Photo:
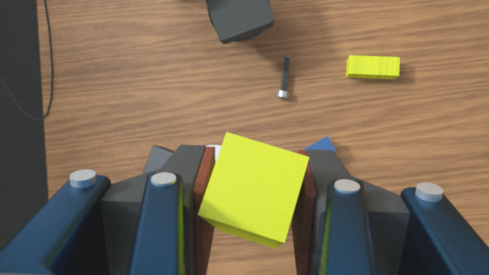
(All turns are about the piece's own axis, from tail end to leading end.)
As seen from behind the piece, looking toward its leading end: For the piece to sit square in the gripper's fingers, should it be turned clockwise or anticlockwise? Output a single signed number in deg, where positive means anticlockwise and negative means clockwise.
15

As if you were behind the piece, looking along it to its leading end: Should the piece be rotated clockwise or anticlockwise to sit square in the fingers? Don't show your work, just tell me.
anticlockwise
